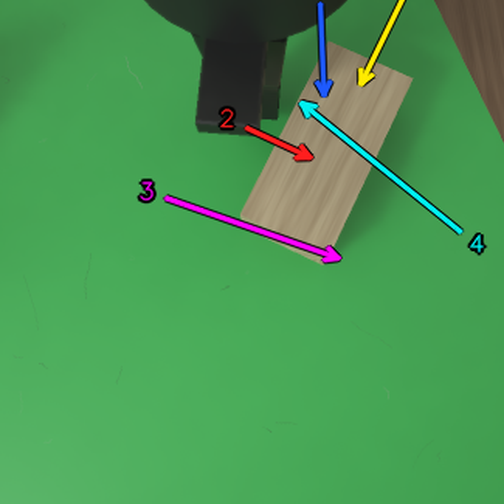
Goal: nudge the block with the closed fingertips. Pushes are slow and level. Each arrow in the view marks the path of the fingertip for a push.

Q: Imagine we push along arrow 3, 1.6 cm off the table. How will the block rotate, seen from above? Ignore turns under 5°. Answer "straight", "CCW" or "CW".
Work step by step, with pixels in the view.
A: The push goes from [166, 198] to [338, 258].
In the view, it goes mostly right.
The center of mass is at [325, 155]. Projected to the push's height, it's at [326, 151].
The push's line passes below the center of mass.
Pushing right, below the center of mass, turns it counterclockwise.
Answer: CCW
